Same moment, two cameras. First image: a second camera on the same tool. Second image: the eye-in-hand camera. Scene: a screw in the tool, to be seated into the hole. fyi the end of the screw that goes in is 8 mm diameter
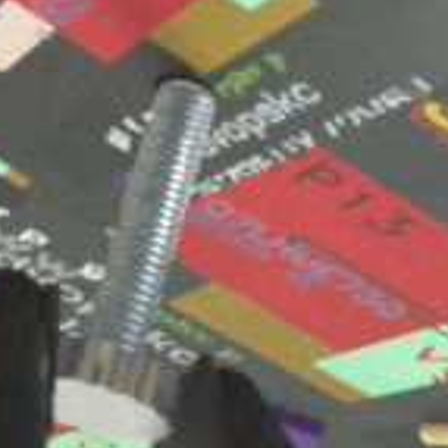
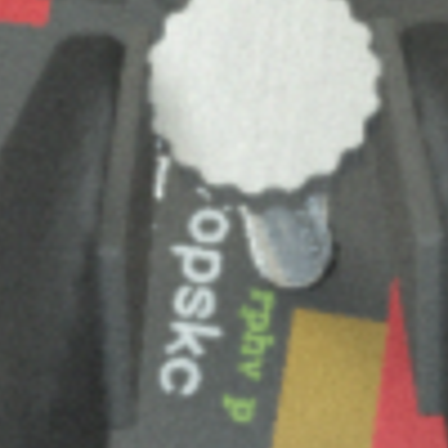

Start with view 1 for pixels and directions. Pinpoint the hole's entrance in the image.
[184, 94]
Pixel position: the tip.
[187, 96]
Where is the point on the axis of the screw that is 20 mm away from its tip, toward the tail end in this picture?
[149, 223]
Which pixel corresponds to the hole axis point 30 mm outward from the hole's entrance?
[113, 285]
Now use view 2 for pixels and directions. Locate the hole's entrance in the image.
[295, 248]
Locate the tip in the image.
[292, 251]
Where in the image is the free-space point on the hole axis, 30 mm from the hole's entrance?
[296, 143]
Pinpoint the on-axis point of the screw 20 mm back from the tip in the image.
[280, 186]
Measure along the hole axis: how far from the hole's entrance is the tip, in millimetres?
0 mm
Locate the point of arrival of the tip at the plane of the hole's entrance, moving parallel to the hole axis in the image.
[292, 252]
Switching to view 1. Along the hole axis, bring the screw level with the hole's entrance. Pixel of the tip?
[188, 94]
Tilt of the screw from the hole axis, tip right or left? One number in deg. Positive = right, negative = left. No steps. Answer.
-3
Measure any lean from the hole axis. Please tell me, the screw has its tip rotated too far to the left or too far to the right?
Too far to the left.
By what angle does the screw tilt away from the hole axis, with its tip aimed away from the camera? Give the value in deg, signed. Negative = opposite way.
-1
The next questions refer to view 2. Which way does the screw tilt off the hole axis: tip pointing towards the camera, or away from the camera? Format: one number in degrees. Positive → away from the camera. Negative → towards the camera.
0
